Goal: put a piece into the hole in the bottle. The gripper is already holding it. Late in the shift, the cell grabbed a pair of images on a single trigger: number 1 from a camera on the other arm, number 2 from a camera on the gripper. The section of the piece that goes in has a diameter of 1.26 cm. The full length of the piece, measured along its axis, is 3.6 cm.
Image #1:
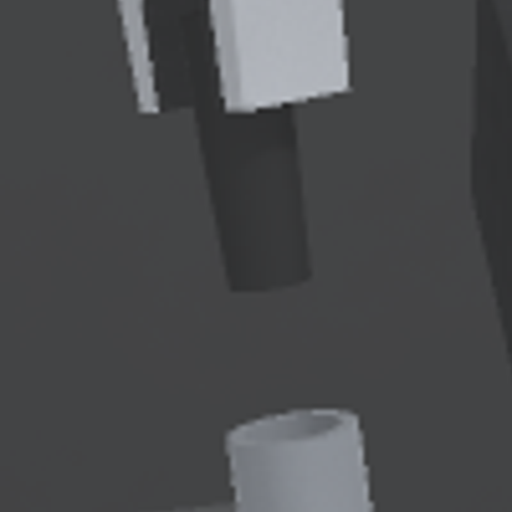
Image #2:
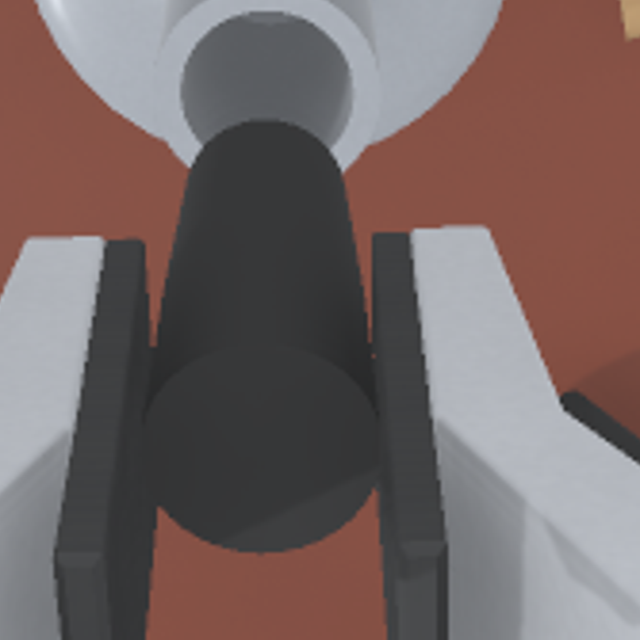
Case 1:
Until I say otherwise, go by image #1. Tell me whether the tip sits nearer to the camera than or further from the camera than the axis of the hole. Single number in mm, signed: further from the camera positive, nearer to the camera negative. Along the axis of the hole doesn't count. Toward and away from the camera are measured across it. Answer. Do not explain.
0
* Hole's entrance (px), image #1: x=292, y=428
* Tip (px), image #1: x=270, y=283
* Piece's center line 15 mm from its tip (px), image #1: x=252, y=169
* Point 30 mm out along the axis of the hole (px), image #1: x=258, y=203
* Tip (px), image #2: x=265, y=194
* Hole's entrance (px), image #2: x=267, y=94
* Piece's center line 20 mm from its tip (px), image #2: x=263, y=323
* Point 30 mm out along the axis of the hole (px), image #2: x=264, y=258
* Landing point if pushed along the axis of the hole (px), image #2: x=267, y=94
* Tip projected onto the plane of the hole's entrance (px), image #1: x=292, y=428
